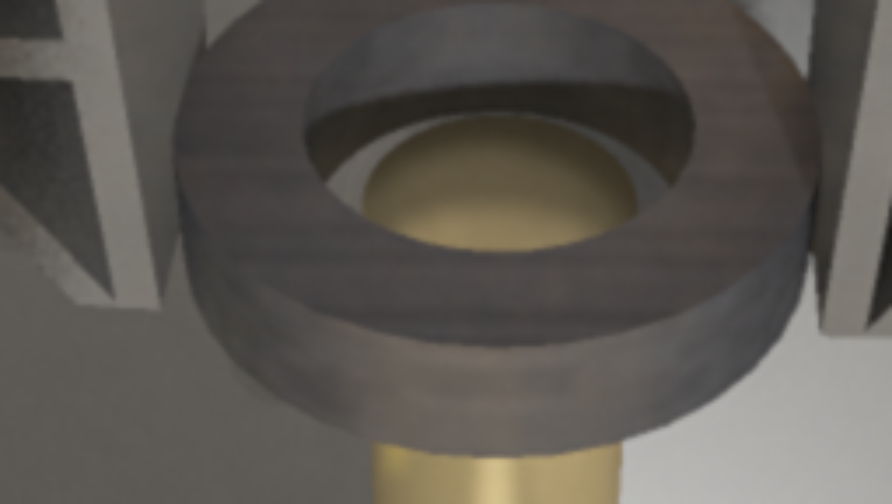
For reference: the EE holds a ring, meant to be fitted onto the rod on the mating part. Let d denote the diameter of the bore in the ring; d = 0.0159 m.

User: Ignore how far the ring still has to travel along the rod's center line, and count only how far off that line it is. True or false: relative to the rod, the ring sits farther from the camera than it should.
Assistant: False

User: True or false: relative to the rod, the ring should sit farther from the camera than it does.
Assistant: True

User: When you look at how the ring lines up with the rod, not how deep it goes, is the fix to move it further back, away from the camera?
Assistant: Yes
